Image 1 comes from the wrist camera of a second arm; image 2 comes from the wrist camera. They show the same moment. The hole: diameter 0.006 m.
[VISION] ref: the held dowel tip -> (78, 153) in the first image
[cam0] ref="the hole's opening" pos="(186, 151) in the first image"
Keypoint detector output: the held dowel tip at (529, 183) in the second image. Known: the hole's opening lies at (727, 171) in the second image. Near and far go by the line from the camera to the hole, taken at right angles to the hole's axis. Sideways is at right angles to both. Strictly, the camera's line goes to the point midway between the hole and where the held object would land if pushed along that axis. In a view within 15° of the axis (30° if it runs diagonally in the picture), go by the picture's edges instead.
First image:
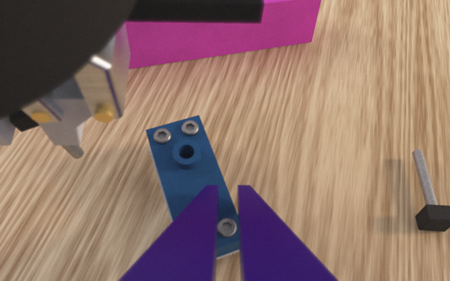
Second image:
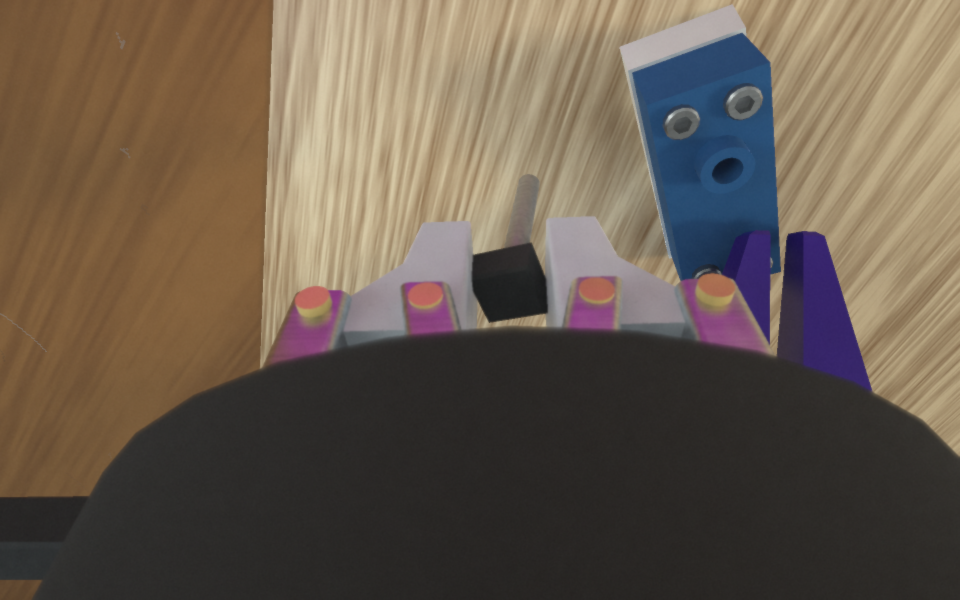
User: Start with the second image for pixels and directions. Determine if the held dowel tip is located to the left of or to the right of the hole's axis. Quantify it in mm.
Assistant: Left, 37.1 mm
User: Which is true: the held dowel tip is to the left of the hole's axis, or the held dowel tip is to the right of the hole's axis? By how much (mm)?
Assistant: Left, 37.1 mm
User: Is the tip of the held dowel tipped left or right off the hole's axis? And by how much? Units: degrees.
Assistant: Right, 8 degrees
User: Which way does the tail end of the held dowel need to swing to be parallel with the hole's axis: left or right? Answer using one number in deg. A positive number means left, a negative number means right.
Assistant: -8
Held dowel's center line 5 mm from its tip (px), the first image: (71, 147)
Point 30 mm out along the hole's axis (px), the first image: (182, 107)
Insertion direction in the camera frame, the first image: [-0.05, 0.47, 0.88]
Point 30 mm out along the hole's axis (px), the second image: (783, 267)
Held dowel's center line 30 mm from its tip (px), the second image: (510, 279)
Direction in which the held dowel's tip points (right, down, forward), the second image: [0.16, -0.68, 0.72]
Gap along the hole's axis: 0.5 mm
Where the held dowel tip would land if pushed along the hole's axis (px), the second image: (528, 182)
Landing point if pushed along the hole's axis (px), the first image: (78, 154)
